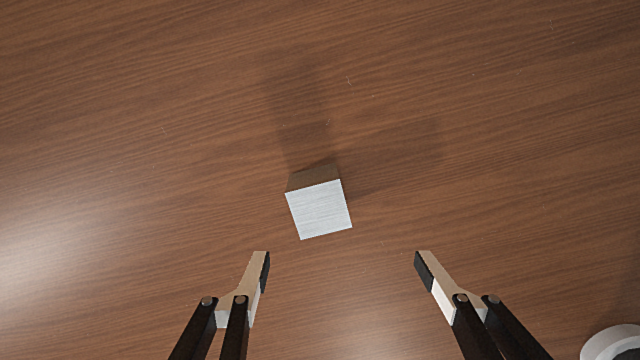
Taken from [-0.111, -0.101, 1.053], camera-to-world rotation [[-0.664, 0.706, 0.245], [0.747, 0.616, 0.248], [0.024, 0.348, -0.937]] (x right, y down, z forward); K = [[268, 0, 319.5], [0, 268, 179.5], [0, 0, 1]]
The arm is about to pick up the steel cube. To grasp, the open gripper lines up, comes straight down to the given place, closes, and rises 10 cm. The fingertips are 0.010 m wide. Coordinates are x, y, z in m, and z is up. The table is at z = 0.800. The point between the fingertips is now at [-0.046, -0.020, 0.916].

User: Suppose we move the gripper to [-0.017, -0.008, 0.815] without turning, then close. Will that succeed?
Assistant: No

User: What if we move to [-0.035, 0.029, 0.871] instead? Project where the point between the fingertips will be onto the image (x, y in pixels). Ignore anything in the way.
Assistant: [371, 265]

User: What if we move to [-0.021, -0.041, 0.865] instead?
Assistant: [294, 224]

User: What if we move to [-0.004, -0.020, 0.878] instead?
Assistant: [300, 262]
